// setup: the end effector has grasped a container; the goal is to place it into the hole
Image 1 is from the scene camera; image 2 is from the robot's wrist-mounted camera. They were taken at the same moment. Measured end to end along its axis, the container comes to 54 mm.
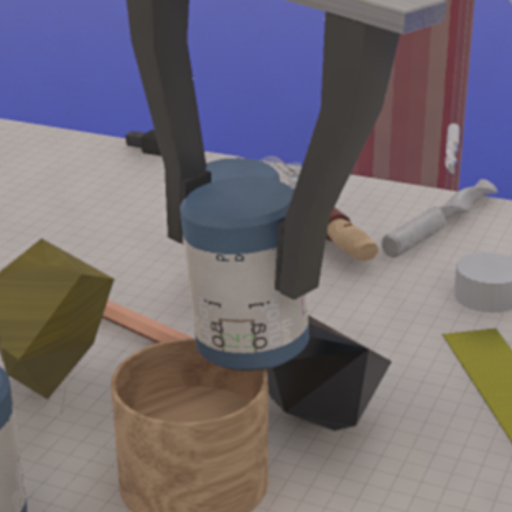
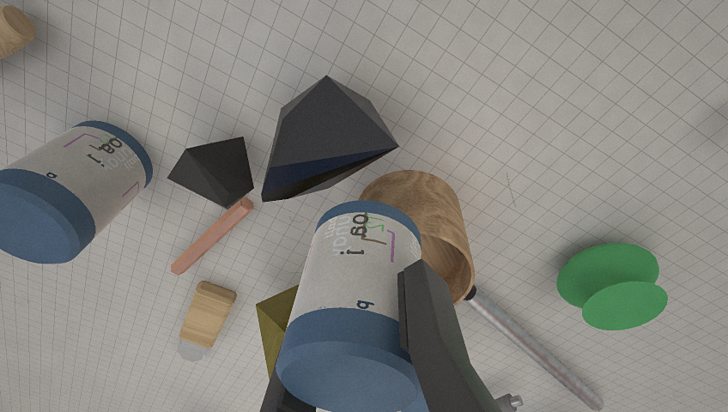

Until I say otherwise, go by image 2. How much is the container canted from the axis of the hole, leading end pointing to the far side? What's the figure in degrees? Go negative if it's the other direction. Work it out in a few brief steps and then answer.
If it were straight, the container would be seen about 42° from end-on
It's seen about 46° from end-on
Its back end leans 46 - 42 = 4° to the far side, so its leading end points to the near side
Final answer: -4
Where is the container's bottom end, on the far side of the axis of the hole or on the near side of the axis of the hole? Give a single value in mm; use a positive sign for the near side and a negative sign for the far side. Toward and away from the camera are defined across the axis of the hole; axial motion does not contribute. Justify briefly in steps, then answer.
Image 2: leading end at (368, 236), hole at (409, 278)
Image 1: leading end at (253, 344), hole at (189, 378)
Let g be the gap along the axis, d the offset away from image 2's camera, and s the offset to the right in image 2
s ≈ -16.4 mm
In image 2 it looks -15.0 mm out along the axis: 0.74 g + 0.67 d + 0.05 s = -15.0
In image 1 it looks 22.1 mm across the axis (right is positive): -1.0 d + 0.04 s = 22.1
Solving: g = 1.4 mm, d = -22.8 mm
Final answer: 22.8
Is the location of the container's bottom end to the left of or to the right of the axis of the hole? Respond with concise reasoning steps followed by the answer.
Leading end at (368, 236), hole at (409, 278)
Gap along the axis ≈ 1.4 mm
Pushed straight in, it lands at (368, 234)
Its miss has a component of 42.5 px left
Scale that way ≈ 2.58 px/mm
Offset = 42.5 / 2.58 = 16.5 mm
Final answer: left
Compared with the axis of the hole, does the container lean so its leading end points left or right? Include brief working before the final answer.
Leading end at (368, 236)
50 mm back along its center line: (350, 372)
If it were straight, that would be at (355, 366)
The difference has a component of 5.9 px left
At about 3.82 px/mm, that's 5.9 / 3.82 = 1.5 mm
Its back end leans asin(1.5 / 50) = 2° that way, so its leading end points right
Final answer: right
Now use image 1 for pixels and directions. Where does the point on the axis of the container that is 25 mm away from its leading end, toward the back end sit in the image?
(247, 278)
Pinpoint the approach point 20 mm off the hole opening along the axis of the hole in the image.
(187, 326)
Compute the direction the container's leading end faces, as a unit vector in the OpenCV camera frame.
[0.07, 0.88, 0.46]
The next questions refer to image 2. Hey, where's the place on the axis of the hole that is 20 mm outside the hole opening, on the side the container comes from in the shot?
(411, 320)
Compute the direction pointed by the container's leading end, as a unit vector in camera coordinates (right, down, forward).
[0.10, -0.63, 0.77]
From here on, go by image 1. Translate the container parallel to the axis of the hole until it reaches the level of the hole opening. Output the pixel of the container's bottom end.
(253, 347)
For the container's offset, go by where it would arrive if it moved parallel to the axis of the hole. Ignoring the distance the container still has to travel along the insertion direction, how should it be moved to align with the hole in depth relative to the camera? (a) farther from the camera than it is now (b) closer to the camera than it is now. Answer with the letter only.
b
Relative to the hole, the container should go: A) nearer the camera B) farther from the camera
A
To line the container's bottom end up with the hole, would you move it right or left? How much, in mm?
21.5 mm left
